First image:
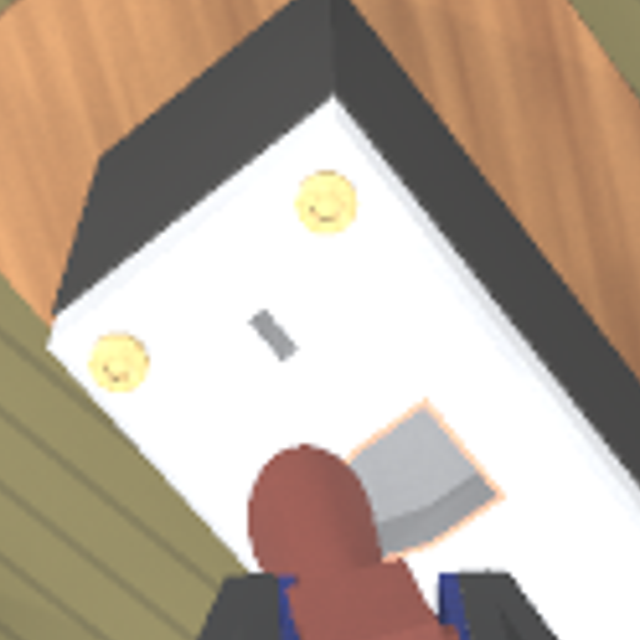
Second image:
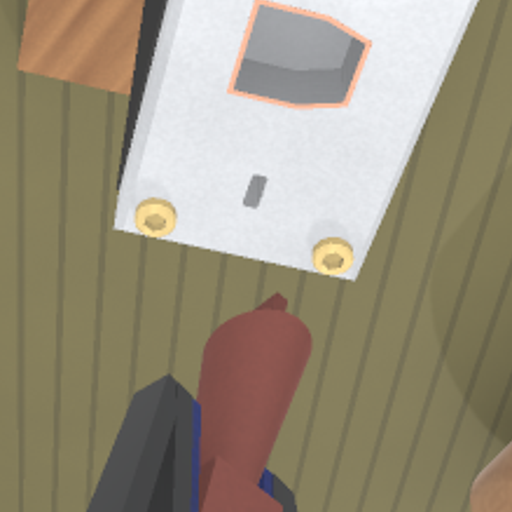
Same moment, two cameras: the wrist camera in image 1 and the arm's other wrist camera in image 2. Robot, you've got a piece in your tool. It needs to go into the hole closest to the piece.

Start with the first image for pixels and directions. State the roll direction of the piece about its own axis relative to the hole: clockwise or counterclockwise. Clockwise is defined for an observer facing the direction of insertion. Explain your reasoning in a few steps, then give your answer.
Across its tip, its midline runs from (286, 497) to (307, 492)
Matched to the hole, that would run from (288, 501) to (305, 488)
So it's rolled about 26° clockwise
Final answer: Clockwise

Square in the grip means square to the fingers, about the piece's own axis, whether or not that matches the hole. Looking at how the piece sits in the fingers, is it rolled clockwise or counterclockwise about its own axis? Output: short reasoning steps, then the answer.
Across its tip, its midline runs from (286, 497) to (307, 492)
Square in the fingers, that would run from (286, 495) to (307, 494)
So it's rolled about 12° counterclockwise
Final answer: Counterclockwise

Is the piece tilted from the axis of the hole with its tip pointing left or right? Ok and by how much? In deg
8 deg left

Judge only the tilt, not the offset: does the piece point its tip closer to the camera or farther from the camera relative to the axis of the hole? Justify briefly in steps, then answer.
If it were straight, the piece would be seen about 26° from end-on
It's seen about 21° from end-on
Its tail end leans 26 - 21 = 5° closer to the camera, so its tip points farther from the camera
Final answer: Farther

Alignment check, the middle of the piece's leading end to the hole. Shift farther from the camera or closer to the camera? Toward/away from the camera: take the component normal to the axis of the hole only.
Closer

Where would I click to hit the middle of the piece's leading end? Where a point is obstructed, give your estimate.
(297, 495)

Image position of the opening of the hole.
(274, 335)

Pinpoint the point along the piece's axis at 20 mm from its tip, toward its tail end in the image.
(331, 574)

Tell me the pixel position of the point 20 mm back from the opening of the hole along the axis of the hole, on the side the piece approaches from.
(271, 411)

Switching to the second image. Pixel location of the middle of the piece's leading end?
(268, 307)

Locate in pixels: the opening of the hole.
(255, 191)

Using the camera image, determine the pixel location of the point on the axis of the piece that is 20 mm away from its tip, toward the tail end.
(239, 416)

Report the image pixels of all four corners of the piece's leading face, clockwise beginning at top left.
(248, 313), (277, 290), (289, 300), (259, 323)

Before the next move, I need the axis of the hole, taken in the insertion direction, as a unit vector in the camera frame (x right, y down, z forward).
[0.04, -0.66, 0.75]

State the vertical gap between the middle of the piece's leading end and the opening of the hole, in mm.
29.8

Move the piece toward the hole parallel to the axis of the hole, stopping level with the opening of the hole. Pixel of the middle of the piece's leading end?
(268, 167)

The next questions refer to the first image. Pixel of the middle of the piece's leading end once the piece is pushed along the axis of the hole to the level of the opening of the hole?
(297, 373)

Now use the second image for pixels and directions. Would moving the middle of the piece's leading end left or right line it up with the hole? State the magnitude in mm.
1.9 mm left

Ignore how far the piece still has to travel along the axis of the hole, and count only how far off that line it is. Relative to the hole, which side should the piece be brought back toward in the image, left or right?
Left
